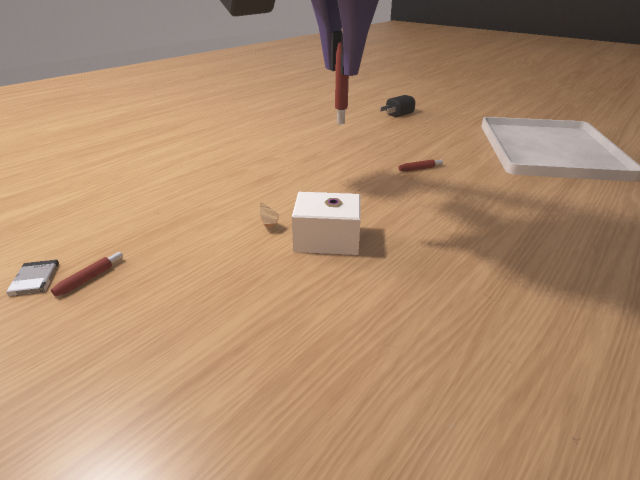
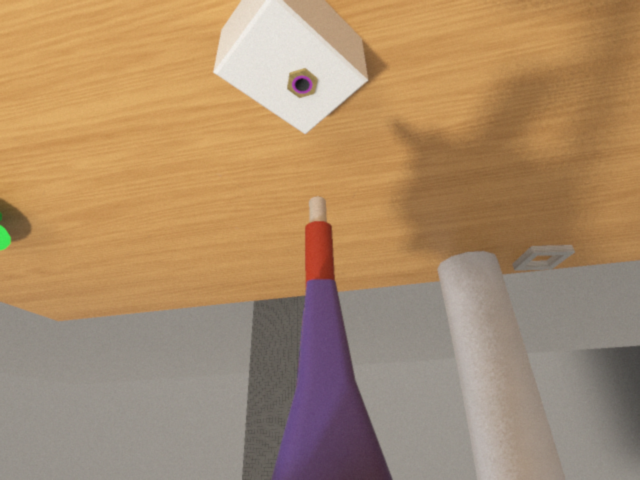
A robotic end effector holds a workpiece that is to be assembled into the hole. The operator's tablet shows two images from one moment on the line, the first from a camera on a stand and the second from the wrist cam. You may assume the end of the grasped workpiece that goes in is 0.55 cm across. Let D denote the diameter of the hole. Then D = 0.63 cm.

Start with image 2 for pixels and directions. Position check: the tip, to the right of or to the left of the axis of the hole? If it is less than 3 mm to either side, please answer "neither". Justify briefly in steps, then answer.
Tip at [317, 199], hole at [302, 84]
Gap along the axis ≈ 58.1 mm
Pushed straight in, it lands at [313, 85]
Its miss has a component of 11.5 px to the right
Scale that way ≈ 2.44 px/mm
Offset = 11.5 / 2.44 = 4.7 mm
Answer: Right
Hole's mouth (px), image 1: [333, 201]
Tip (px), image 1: [340, 124]
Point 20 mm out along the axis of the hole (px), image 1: [334, 177]
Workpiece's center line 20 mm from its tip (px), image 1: [341, 93]
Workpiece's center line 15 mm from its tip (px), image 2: [318, 239]
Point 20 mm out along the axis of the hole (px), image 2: [302, 118]
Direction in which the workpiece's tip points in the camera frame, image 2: [-0.03, -0.87, 0.50]
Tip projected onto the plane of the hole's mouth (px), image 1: [338, 200]

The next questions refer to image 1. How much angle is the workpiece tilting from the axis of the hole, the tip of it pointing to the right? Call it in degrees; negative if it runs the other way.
0
